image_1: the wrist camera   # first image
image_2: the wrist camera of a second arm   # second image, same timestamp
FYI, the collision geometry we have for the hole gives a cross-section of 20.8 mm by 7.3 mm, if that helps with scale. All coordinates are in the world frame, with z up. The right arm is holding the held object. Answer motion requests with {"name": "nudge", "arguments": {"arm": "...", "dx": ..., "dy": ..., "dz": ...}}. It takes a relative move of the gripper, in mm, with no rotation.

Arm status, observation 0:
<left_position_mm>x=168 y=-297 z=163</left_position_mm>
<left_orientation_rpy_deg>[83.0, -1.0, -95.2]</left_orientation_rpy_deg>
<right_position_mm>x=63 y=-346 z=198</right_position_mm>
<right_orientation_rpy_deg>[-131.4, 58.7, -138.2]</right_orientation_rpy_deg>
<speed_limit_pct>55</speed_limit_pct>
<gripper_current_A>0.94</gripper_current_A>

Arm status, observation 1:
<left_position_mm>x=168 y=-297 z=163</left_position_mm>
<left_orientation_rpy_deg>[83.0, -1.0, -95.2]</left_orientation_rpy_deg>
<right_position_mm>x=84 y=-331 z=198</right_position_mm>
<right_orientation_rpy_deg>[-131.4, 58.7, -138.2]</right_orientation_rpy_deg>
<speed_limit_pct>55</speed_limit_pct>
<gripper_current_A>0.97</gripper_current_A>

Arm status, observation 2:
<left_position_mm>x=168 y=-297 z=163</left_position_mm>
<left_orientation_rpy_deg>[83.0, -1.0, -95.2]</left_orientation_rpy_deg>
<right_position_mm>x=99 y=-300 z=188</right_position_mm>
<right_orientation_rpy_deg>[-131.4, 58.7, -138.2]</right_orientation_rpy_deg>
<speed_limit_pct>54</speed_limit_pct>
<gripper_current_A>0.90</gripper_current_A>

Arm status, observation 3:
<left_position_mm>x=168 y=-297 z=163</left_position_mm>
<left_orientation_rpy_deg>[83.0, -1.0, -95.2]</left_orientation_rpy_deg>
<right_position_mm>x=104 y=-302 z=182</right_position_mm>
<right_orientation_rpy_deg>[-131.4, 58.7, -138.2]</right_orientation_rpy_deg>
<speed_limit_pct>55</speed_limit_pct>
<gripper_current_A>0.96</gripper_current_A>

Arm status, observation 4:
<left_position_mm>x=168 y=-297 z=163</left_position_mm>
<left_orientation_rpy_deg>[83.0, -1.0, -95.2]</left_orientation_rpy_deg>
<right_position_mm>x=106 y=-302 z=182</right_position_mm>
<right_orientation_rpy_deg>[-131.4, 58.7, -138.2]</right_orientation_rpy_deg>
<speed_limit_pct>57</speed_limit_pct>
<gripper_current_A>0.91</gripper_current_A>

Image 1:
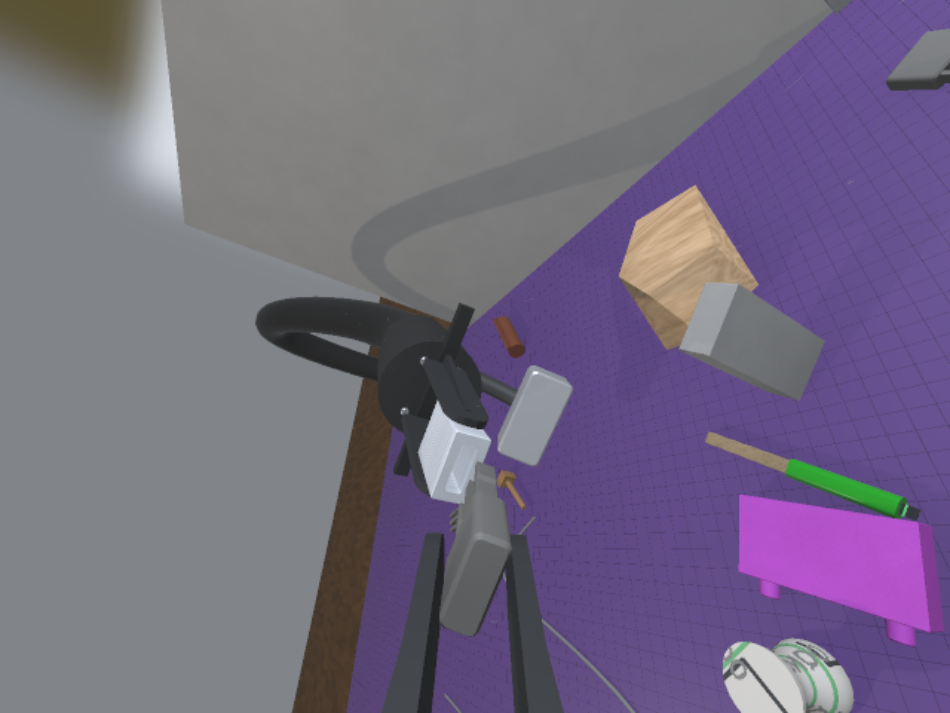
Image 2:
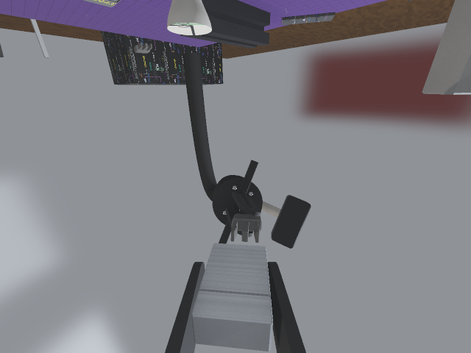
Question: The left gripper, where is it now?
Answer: x=168 y=-297 z=163

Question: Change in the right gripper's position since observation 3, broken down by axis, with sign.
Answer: x=2 y=0 z=0
